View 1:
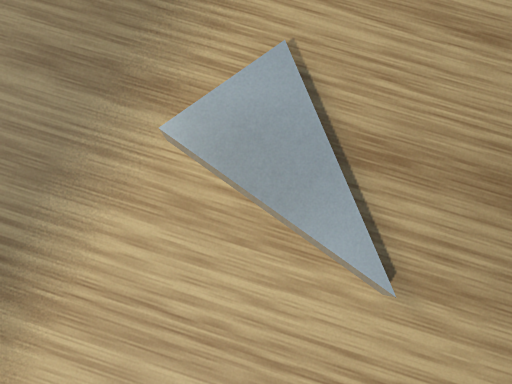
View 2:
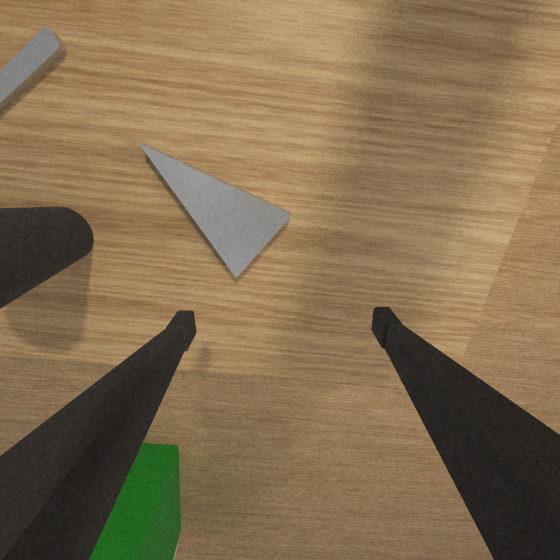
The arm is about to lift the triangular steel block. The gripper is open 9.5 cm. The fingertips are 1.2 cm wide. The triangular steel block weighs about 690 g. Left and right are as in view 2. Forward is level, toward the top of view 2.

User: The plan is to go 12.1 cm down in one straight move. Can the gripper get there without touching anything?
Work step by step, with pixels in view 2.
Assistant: Path of the gripper's tip: [283, 320] to [281, 256]
Height above the table: 12.7 cm to 0.5 cm
After 10.9 cm, a finger hits the triangular steel block at [227, 254].
Answer: No
